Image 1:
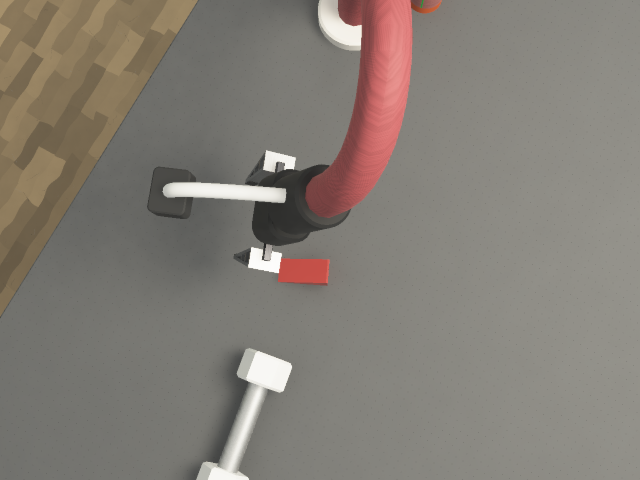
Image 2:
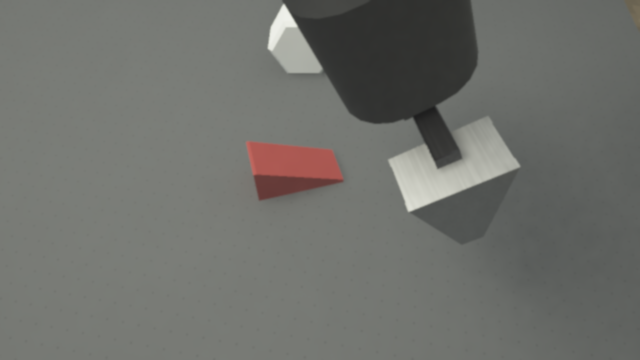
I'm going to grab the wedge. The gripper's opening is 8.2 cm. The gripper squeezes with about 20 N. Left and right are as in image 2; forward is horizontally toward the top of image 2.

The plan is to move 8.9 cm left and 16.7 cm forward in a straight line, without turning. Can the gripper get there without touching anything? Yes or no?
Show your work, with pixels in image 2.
Path of the gripper's tip: (437, 168) to (292, 4)
Height above the table: 4.6 cm to 4.6 cm
After 10.5 cm, a finger hits the dumbbell at (319, 23).
Answer: No
